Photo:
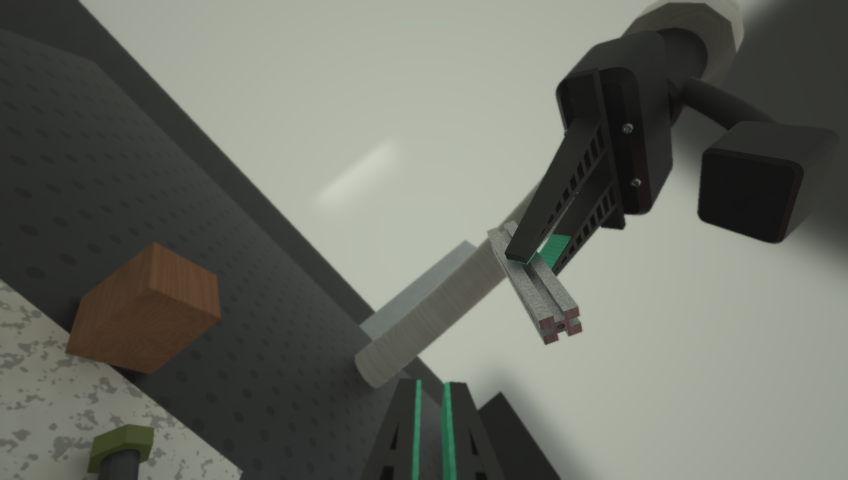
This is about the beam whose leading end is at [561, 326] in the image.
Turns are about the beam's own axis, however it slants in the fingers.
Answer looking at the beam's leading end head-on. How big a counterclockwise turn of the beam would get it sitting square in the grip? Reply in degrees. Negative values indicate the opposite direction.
6
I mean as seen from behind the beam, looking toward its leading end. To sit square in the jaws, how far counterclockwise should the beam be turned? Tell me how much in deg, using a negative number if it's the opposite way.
-6
